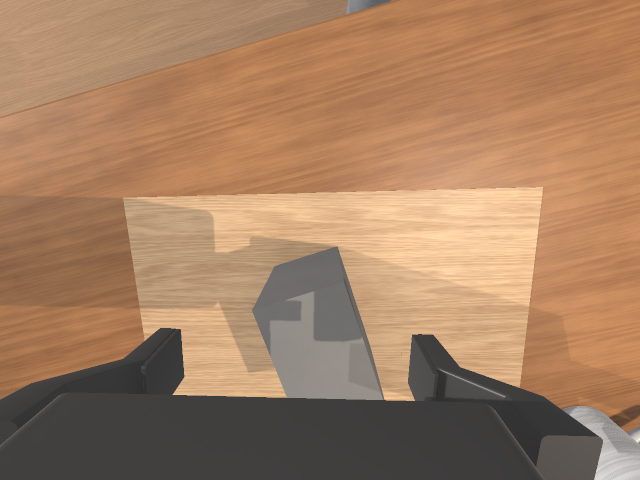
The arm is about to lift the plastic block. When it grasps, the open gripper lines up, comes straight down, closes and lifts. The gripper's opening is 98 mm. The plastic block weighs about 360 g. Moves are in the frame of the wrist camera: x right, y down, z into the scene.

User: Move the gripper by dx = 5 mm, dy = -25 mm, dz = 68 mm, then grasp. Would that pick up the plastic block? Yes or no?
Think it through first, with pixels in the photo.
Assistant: Open fingertips: (235, 277) and (388, 280)
Their height above the table: 51 mm
Way in: clear.
The fingers overlap it by 33 mm from their tips.
Width at the pads: 56 mm
Once gripped, the pads press on it about 10° from head-on.
Weight: about 360 g
Center of mass: (323, 331), 42 mm horizontally from the middle of where it's gripped
The pads can hold that.
Answer: Yes

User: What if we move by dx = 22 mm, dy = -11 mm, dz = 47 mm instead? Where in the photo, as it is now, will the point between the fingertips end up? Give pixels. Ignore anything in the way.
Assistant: (340, 307)

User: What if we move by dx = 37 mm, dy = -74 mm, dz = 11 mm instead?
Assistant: (376, 188)

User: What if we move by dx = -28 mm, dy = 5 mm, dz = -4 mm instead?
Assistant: (227, 370)

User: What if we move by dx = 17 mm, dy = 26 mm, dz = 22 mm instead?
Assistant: (333, 392)

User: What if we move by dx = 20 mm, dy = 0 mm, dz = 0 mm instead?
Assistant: (342, 355)

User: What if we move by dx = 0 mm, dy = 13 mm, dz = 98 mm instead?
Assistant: (305, 325)

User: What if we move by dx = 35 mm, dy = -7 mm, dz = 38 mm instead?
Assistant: (364, 318)

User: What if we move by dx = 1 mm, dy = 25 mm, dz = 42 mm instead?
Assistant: (302, 373)
